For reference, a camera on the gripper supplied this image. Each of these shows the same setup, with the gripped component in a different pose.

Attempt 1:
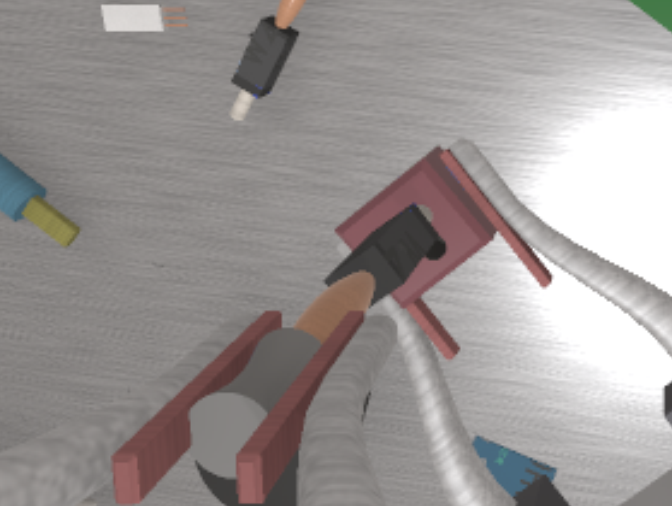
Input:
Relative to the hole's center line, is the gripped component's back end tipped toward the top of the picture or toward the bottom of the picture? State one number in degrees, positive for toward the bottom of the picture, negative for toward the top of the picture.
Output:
1.2
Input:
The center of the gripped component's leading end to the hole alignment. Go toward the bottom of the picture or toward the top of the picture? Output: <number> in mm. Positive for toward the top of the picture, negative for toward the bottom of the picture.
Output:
-6.6
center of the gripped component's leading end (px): [420, 215]
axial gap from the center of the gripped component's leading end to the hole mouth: 0.2 mm

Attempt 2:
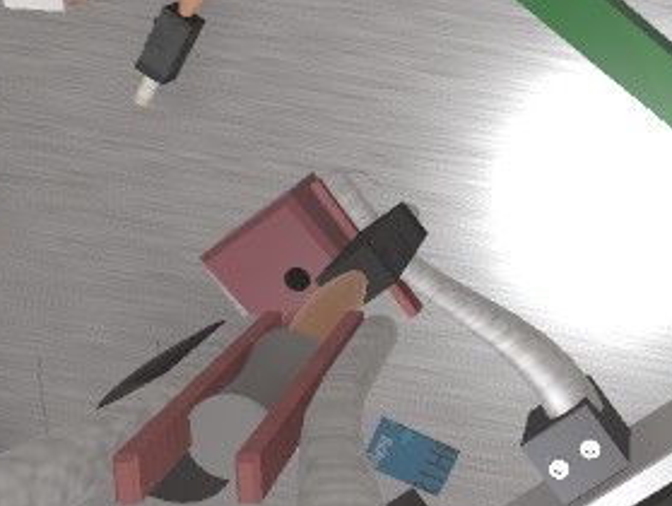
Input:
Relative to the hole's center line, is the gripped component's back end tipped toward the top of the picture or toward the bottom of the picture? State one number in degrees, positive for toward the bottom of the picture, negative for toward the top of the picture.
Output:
-2.7
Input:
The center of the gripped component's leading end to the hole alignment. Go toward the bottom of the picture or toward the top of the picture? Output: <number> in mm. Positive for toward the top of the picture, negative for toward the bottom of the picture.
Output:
-13.9
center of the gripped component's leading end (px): [408, 214]
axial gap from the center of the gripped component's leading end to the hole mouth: 0.3 mm

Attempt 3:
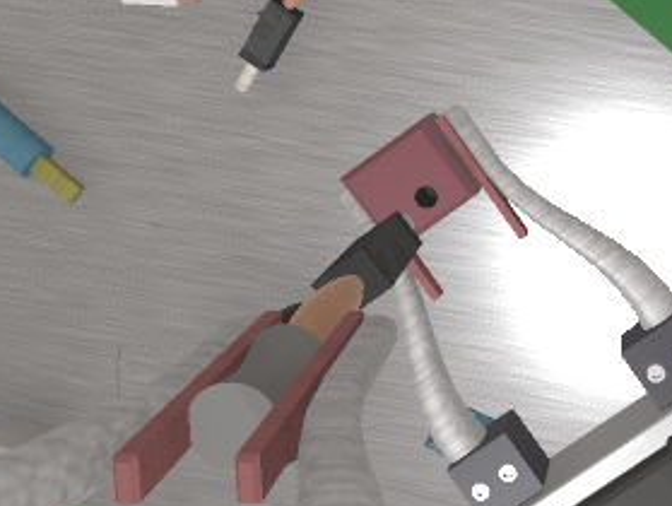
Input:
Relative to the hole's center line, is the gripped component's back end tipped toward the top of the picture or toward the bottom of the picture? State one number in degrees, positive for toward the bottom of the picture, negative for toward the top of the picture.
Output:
0.0
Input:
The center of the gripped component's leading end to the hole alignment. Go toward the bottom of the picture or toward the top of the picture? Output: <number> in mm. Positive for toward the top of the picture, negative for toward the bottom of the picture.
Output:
0.0
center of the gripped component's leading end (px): [402, 225]
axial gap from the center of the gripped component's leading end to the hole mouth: 24.5 mm

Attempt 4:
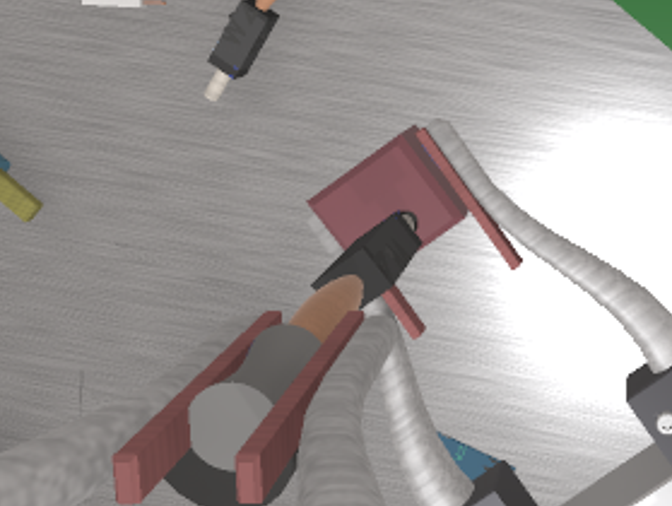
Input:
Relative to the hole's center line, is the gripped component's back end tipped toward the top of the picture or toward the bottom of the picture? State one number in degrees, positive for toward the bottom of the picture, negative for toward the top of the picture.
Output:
0.4
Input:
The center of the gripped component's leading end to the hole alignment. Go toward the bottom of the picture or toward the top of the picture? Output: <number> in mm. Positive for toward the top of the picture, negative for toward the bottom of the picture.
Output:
0.0
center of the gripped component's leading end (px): [402, 225]
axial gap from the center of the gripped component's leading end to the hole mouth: 1.7 mm

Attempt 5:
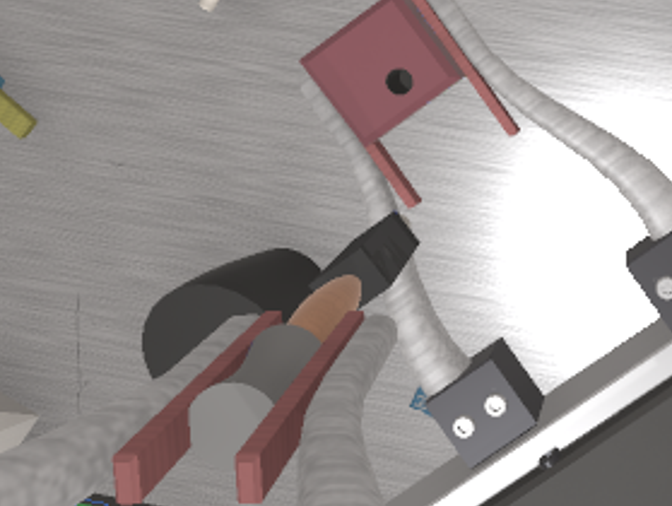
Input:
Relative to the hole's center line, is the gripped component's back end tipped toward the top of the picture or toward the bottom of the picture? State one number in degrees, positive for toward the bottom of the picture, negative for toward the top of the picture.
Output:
0.0
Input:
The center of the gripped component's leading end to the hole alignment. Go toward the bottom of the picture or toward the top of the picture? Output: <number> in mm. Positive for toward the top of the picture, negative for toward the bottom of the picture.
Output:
28.3
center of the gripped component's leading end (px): [399, 225]
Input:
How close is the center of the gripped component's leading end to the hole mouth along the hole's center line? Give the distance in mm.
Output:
Unclear from nearly end-on: about 0 to 12 mm. A side view would help.
